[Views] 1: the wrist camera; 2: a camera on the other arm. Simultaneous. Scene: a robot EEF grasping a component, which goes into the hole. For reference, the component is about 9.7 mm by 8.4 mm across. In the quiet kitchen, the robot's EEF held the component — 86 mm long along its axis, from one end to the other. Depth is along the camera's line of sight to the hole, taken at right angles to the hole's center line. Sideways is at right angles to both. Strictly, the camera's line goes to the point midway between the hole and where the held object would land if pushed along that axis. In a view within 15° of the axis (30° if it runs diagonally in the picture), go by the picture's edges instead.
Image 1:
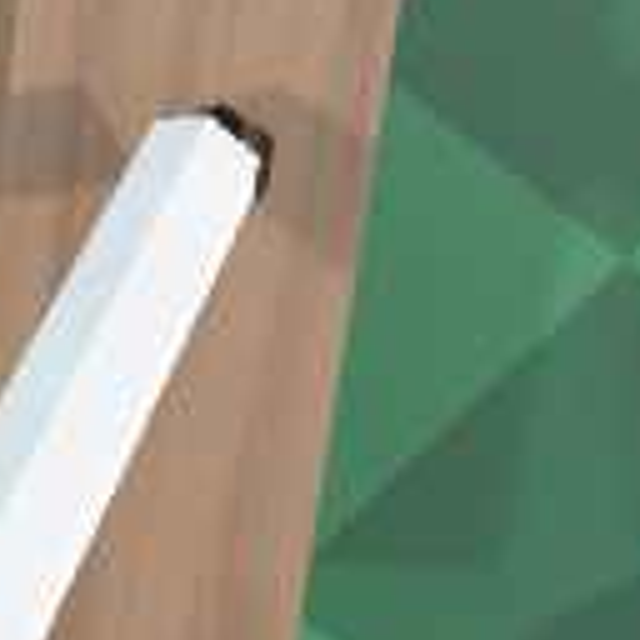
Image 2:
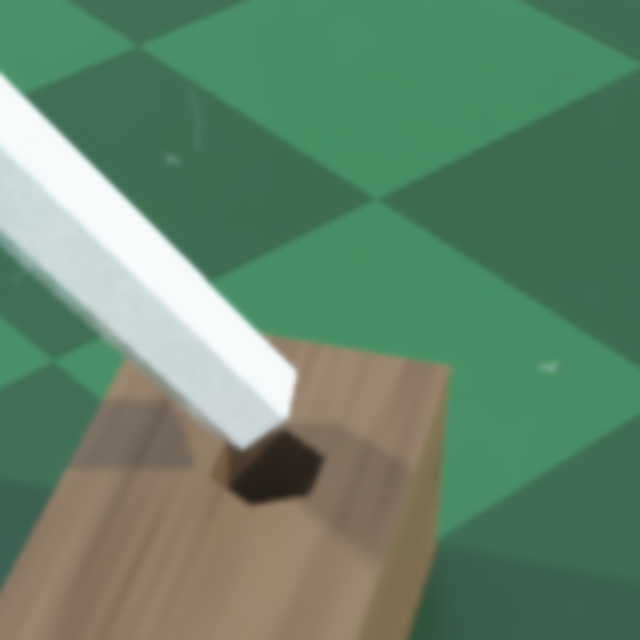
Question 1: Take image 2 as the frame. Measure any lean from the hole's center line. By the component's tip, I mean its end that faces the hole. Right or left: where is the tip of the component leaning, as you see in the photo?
right
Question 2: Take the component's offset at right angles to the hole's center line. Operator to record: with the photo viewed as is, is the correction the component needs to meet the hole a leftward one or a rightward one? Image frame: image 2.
Rightward
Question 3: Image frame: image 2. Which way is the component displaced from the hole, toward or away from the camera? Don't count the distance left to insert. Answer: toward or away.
away
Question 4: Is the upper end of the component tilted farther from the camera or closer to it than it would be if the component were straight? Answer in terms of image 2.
closer
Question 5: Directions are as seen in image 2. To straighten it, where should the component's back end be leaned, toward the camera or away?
It should be leaned away from the camera.
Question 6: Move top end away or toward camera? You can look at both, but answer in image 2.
away
